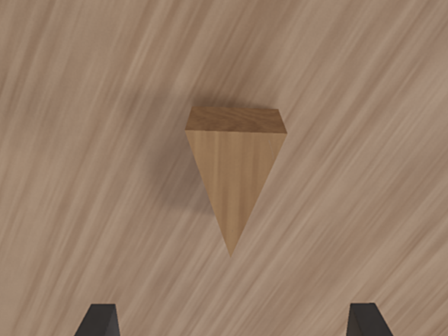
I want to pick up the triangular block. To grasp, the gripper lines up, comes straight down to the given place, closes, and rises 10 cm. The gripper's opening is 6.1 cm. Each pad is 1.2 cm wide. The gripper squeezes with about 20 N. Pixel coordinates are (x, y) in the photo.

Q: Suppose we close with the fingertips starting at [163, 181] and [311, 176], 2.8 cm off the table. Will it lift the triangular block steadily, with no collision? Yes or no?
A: Yes
